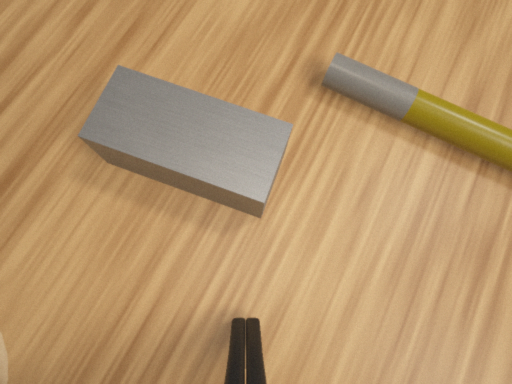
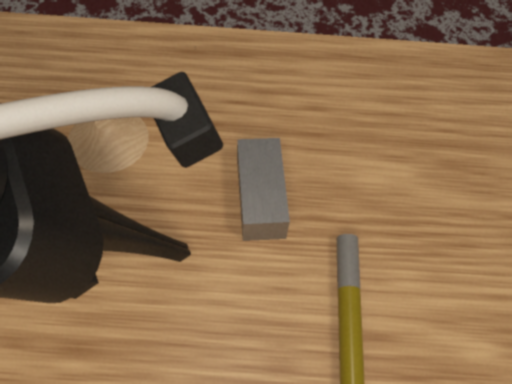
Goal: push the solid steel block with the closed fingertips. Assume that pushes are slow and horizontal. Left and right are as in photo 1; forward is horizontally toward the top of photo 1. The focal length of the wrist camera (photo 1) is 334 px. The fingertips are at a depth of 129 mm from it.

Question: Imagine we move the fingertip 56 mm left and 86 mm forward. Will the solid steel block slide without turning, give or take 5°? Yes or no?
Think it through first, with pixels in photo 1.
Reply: The push goes from (245, 328) to (122, 125).
In photo 1, it goes mostly up.
The center of mass is at (192, 145). Projected to the push's height, it's at (196, 154).
The push's line passes left of the center of mass.
Pushing up, left of the center of mass, turns it clockwise.
Answer: No
